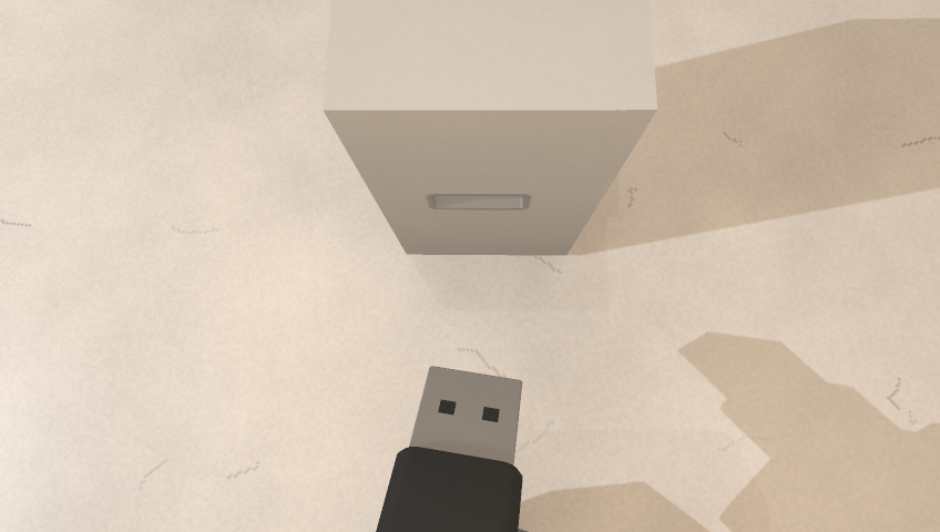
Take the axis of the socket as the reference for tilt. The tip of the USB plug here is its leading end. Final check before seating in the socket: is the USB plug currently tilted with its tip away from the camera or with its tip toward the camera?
It is tilted with its tip 34° away from the camera.
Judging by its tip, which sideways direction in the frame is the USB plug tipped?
Right
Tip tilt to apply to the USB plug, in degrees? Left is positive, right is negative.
+8°
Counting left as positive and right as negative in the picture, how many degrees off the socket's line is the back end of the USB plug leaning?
8°
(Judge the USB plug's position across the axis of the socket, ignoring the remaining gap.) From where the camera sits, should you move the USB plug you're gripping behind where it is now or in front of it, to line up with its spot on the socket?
In front
